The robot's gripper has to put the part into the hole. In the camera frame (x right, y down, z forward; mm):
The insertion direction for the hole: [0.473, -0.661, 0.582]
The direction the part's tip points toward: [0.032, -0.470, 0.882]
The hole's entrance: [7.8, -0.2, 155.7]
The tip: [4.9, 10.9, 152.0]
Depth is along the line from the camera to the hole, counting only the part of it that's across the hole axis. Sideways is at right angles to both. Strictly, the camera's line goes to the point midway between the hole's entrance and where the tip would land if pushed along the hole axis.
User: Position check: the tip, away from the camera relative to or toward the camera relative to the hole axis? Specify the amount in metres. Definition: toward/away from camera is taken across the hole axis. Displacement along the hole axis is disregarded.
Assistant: away, 0.0035 m
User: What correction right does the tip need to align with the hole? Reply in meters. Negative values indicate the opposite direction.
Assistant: -0.0039
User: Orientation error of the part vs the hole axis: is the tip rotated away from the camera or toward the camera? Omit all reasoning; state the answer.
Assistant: away
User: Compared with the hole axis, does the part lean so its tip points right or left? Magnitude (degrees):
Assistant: left, 16 deg
